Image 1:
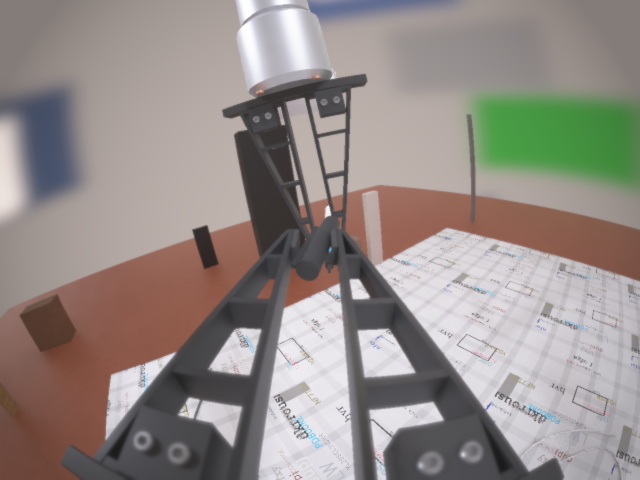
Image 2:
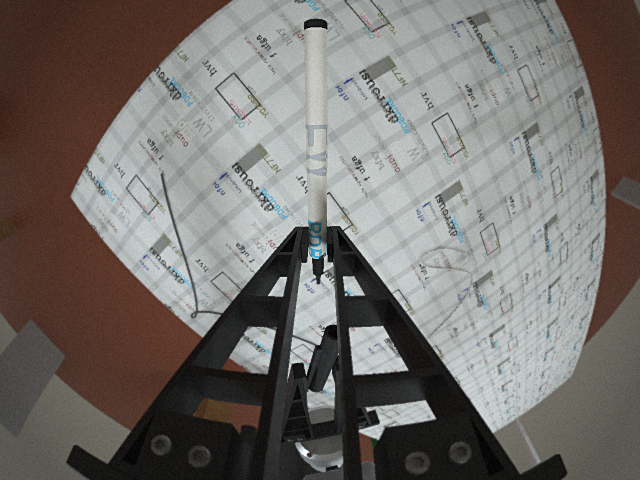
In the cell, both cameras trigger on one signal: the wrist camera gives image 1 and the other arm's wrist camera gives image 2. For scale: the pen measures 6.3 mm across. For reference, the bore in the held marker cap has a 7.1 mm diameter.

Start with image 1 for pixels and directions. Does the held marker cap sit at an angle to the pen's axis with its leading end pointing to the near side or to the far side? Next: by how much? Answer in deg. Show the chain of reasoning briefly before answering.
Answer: Leading end at (331, 223)
50 mm back along its center line: (307, 269)
If it were straight, that would be at (332, 270)
The difference has a component of 0.1 px to the far side
At about 2.09 px/mm, that's 0.1 / 2.09 = 0.0 mm
Its tail end leans asin(0.0 / 50) = 0° that way
So: 0 deg
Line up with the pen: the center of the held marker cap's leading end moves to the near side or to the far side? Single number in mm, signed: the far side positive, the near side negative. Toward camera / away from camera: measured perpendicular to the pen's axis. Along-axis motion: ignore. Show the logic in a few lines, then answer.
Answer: Image 1: leading end at (331, 223), pen at (329, 272)
Image 2: leading end at (335, 331), pen at (318, 283)
Let g be the gap along the axis, d the offset away from image 1's camera, and s the offset to the right in image 1
s ≈ 1.4 mm
In image 1 it looks -28.0 mm out along the axis: 0.55 g + 0.84 d - 0.01 s = -28.0
In image 2 it looks 22.3 mm out along the axis: 0.76 g - 0.64 d - 0.11 s = 22.3
Solving: g = 1.0 mm, d = -33.9 mm
So: 33.9
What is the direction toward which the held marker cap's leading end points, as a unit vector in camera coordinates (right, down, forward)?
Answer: [0.23, -0.43, 0.87]
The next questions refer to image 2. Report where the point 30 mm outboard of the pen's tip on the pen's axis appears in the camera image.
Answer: (318, 319)
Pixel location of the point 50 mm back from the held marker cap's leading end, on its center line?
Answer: (315, 384)
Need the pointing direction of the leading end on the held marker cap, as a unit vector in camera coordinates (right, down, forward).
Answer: [0.19, -0.86, -0.47]
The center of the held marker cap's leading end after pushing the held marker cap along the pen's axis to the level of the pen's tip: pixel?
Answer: (335, 330)
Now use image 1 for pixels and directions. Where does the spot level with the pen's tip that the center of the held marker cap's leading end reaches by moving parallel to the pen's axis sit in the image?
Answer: (331, 222)
